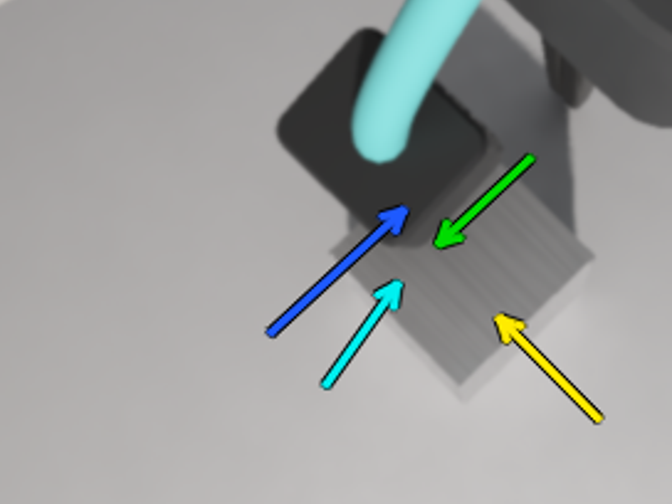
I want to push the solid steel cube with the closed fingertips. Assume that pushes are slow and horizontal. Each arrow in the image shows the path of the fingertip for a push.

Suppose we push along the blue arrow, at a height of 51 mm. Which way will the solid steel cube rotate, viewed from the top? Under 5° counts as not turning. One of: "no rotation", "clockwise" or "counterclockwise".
clockwise
